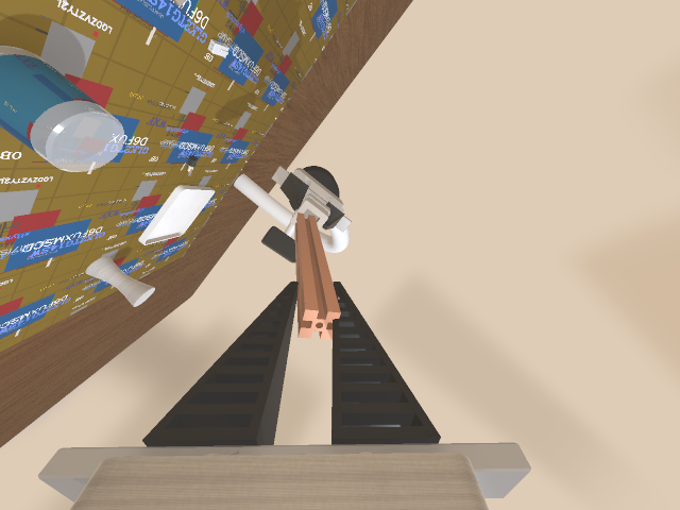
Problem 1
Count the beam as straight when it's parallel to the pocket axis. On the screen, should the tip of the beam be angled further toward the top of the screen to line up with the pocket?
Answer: No

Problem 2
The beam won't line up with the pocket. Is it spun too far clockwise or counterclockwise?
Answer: It's spun 25° too far counterclockwise.

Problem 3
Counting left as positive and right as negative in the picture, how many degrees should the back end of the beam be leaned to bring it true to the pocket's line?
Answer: 9°

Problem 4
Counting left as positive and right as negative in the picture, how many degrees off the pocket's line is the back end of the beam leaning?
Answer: -9°

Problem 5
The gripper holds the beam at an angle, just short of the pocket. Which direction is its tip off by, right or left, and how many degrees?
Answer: Left, 9 degrees

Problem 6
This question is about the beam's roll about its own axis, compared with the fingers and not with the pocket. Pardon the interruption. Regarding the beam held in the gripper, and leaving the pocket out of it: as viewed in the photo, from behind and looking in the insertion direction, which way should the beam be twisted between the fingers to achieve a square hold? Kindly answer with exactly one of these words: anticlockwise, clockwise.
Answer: anticlockwise

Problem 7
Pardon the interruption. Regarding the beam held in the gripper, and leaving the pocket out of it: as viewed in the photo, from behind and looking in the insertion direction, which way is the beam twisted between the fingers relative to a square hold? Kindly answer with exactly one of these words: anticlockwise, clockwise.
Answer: clockwise

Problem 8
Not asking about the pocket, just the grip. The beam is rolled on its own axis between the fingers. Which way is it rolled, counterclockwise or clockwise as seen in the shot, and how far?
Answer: Clockwise, 13°

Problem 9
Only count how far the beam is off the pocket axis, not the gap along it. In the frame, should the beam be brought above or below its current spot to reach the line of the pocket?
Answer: Below

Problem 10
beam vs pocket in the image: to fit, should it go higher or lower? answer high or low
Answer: low

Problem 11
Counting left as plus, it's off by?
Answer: 2.0 mm

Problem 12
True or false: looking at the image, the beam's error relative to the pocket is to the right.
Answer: False

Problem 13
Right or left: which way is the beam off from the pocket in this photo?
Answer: It's off to the left.
